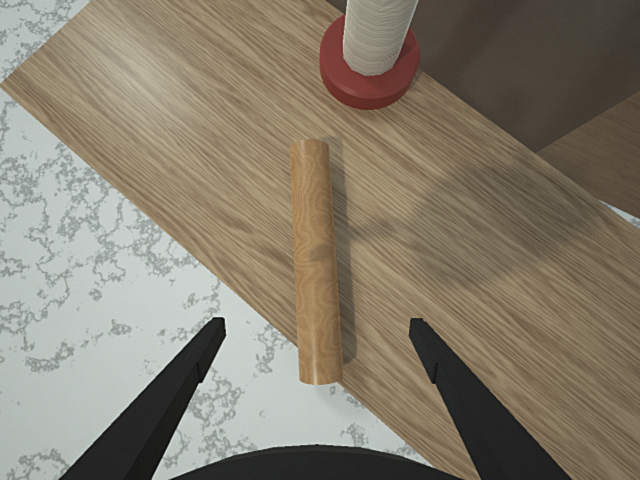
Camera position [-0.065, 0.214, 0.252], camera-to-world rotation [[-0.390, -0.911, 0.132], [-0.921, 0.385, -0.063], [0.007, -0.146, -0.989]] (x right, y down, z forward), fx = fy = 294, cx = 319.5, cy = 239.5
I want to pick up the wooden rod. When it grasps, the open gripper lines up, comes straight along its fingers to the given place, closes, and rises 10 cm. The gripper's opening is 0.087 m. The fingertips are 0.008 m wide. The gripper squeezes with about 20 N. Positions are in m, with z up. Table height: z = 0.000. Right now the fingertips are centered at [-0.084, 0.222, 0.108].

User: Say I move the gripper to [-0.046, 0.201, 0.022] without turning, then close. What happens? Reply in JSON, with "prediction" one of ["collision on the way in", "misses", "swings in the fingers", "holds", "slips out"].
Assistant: {"prediction": "holds"}

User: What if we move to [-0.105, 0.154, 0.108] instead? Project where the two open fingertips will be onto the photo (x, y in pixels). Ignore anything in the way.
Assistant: [376, 310] and [557, 311]
